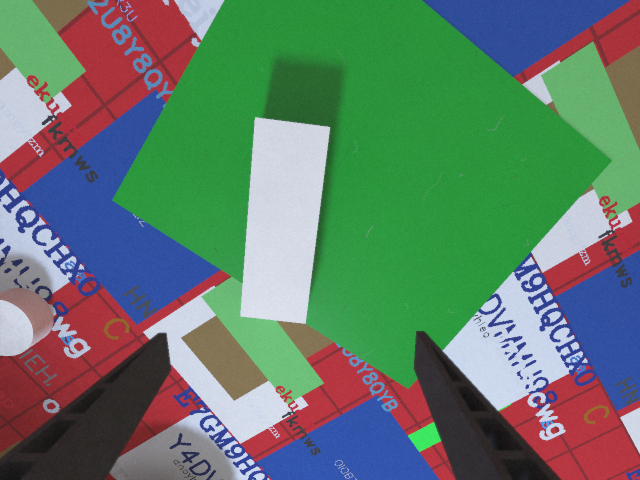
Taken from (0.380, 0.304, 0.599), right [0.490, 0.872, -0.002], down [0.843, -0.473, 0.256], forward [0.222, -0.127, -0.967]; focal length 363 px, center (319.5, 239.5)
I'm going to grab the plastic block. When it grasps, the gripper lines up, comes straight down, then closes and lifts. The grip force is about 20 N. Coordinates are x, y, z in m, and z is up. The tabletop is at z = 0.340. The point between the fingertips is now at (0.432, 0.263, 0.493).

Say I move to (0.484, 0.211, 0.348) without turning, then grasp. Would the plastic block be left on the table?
Yes

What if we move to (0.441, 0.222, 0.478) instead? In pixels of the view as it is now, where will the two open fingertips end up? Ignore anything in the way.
(111, 394) and (319, 393)

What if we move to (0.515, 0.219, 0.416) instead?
(240, 419) and (375, 418)
